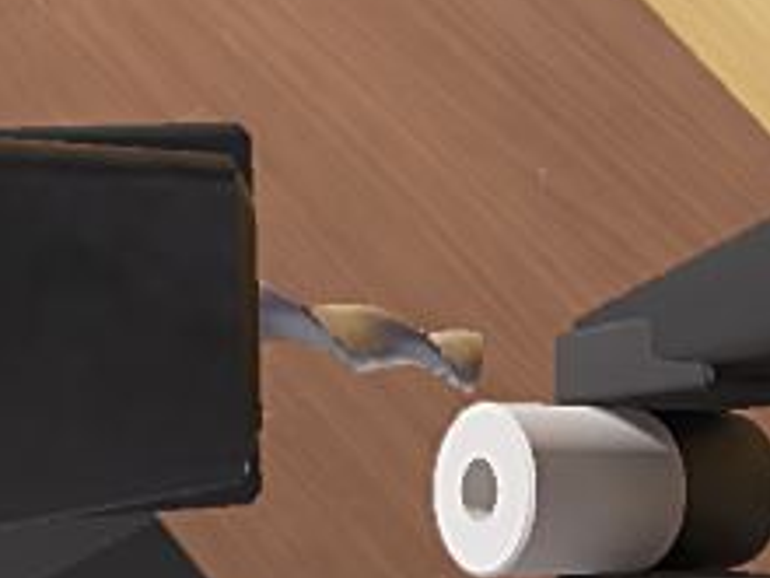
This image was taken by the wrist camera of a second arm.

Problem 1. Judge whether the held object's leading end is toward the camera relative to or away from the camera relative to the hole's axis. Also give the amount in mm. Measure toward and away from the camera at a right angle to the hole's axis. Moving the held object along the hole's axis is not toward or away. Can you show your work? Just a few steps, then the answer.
Leading end at [471, 363], hole at [478, 490]
Gap along the axis ≈ 6.4 mm
Pushed straight in, it lands at [550, 367]
Its miss has a component of 67.3 px toward the camera
Scale that way ≈ 8.32 px/mm
Offset = 67.3 / 8.32 = 8.1 mm
Answer: toward, 8.1 mm

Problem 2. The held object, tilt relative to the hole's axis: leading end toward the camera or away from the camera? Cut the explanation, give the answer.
away

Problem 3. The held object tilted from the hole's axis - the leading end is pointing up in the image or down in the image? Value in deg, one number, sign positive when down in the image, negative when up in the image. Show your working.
Leading end at [471, 363]
10 mm back along its center line: [366, 340]
If it were straight, that would be at [338, 357]
The difference has a component of 15.1 px up in the image
At about 16.19 px/mm, that's 15.1 / 16.19 = 0.9 mm
Its back end leans asin(0.9 / 10) = 5° that way, so its leading end points down in the image
Answer: 5

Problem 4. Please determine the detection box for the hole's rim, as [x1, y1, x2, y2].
[460, 457, 497, 523]

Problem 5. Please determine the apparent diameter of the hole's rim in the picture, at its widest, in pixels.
65 px

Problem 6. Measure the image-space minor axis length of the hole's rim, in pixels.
37 px

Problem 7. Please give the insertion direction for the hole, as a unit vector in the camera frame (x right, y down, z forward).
[0.90, 0.00, 0.43]

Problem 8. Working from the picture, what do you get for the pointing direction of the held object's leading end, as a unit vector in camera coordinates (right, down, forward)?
[0.74, 0.08, 0.67]
